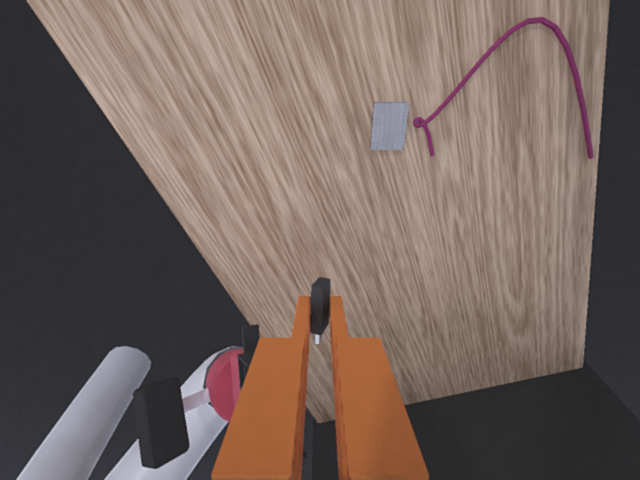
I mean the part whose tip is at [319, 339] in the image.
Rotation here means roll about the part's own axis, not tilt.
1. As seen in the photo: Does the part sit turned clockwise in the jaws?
Yes

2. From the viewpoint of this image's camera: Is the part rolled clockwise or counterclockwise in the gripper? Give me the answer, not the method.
Clockwise

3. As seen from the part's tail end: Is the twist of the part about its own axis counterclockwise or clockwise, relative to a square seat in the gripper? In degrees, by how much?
Clockwise, 20 degrees
